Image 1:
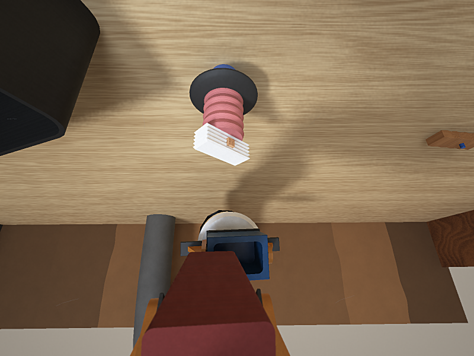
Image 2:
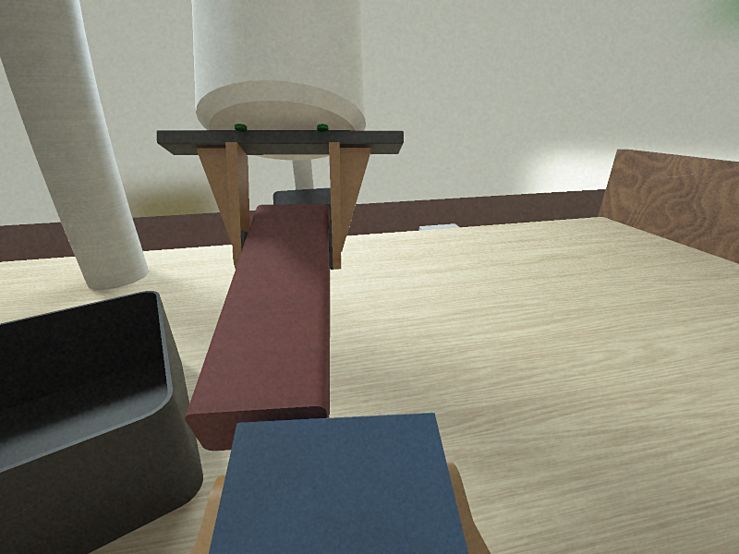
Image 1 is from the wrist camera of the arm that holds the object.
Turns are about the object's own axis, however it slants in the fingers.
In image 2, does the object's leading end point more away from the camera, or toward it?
toward
